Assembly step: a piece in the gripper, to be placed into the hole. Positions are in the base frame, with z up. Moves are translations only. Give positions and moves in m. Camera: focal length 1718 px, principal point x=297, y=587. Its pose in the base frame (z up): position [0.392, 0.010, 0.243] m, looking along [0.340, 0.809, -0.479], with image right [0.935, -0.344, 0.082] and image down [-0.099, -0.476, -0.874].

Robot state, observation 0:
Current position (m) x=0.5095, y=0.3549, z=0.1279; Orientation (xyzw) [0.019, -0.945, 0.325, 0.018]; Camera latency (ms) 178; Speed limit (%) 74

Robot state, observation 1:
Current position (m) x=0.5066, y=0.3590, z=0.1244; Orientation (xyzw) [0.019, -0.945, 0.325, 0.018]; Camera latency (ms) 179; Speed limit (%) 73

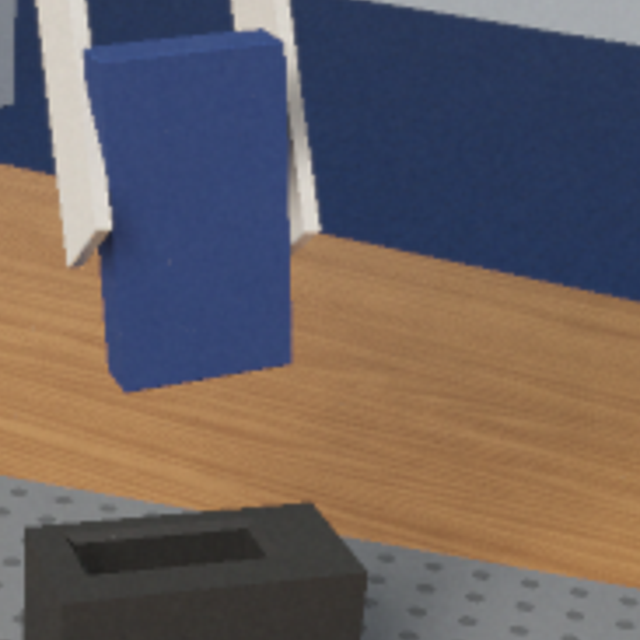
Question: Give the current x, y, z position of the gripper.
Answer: x=0.5066, y=0.3590, z=0.1244
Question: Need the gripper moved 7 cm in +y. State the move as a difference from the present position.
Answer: x=0.0000, y=0.0700, z=0.0000
